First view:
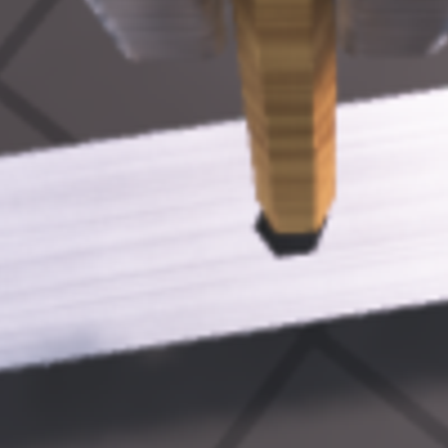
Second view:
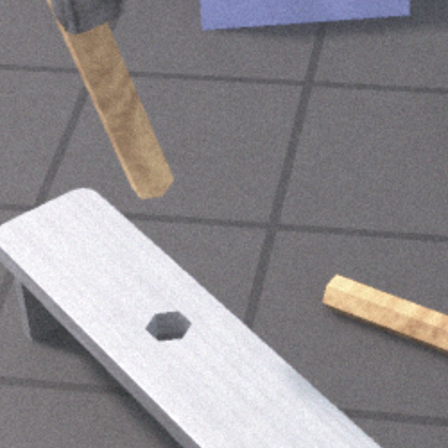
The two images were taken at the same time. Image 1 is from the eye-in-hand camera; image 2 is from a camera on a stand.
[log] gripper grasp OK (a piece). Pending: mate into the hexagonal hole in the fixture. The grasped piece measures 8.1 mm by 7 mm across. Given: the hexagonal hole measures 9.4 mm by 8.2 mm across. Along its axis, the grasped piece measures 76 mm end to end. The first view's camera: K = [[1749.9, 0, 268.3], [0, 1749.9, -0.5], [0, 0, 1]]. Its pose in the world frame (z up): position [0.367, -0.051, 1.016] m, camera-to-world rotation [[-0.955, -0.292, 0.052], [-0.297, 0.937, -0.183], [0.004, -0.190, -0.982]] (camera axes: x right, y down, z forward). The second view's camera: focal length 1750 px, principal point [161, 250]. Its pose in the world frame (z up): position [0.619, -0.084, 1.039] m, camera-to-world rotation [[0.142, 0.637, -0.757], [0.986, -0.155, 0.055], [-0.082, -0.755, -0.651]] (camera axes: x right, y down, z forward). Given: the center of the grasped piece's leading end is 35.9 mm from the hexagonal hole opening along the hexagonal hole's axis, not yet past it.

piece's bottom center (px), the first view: [296, 199]
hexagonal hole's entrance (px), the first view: [290, 222]
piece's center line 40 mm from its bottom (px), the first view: [286, 38]
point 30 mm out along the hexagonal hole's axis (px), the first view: [295, 203]
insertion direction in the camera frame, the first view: [0.00, 0.19, 0.98]
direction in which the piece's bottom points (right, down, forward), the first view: [0.03, 0.43, 0.90]
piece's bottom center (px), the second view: [153, 184]
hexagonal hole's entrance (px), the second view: [168, 326]
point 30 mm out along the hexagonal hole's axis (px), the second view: [155, 208]
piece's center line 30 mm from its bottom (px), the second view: [102, 69]
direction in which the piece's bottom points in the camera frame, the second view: [0.29, 0.63, 0.72]
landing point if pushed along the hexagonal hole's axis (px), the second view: [168, 326]
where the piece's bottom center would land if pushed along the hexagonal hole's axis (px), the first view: [290, 222]
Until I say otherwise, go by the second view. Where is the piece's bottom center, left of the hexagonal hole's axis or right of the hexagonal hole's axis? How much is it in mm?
0 mm
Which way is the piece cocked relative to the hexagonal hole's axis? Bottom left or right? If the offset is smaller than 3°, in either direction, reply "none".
right
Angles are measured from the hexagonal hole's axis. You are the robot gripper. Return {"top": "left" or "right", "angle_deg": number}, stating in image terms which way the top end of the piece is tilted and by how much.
{"top": "left", "angle_deg": 12}
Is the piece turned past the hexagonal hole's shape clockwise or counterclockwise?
clockwise
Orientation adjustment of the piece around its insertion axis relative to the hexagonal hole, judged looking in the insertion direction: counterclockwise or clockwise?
counterclockwise
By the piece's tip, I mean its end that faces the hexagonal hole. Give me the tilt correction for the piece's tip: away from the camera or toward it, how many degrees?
Toward the camera, 7°
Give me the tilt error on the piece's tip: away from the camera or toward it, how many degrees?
Away from the camera, 7°
